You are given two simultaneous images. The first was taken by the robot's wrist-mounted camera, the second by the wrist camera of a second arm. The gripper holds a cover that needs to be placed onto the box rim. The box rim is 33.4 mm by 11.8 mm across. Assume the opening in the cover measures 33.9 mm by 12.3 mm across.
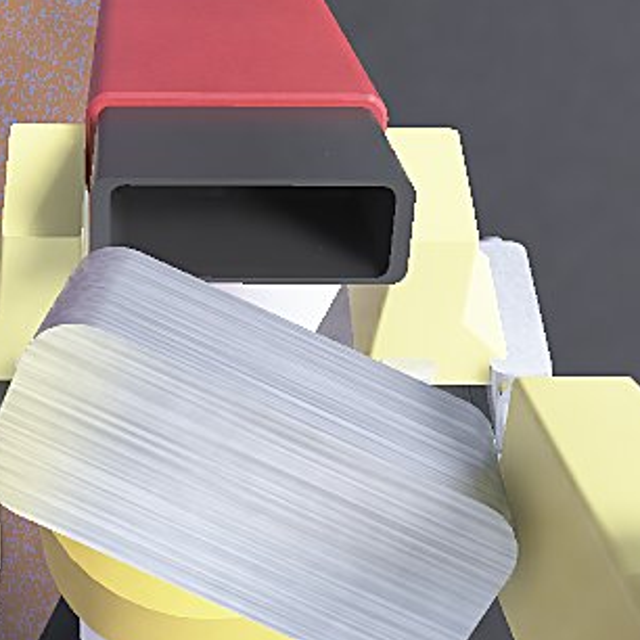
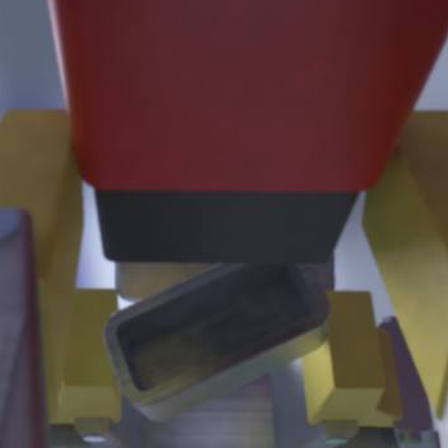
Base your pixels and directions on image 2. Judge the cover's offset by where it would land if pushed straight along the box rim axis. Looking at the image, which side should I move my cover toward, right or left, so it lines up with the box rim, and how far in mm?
Left, 2 mm

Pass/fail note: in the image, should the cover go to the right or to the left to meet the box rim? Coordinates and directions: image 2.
To the left

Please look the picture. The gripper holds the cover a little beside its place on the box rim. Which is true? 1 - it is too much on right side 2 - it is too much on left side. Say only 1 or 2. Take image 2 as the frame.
1

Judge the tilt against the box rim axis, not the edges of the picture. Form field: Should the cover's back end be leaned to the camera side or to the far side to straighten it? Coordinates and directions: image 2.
The back end should be leaned 6° to the camera side.

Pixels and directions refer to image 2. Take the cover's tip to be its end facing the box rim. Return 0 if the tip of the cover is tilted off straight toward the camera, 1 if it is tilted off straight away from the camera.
0

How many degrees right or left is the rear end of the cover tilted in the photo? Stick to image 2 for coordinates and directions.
8° right.

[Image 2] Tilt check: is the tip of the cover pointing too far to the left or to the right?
left

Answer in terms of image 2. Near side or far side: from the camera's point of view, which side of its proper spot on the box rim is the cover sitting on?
Near side

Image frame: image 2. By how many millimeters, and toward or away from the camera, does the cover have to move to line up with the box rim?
4 mm away from the camera.
